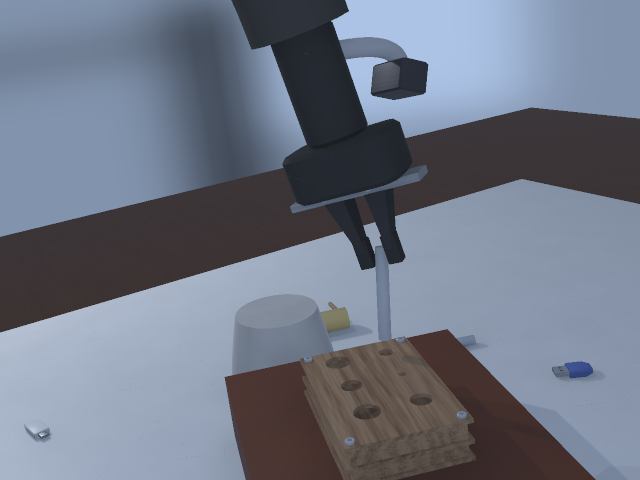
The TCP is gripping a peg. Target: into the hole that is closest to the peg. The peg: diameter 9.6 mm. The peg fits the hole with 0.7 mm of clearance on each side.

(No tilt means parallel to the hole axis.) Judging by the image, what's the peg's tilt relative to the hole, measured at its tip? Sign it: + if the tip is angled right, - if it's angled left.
-3°
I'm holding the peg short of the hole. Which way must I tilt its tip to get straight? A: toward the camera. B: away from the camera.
B
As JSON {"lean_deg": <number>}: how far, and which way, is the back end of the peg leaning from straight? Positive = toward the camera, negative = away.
{"lean_deg": -10}
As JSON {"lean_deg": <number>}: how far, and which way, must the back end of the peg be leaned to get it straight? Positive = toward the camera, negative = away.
{"lean_deg": 10}
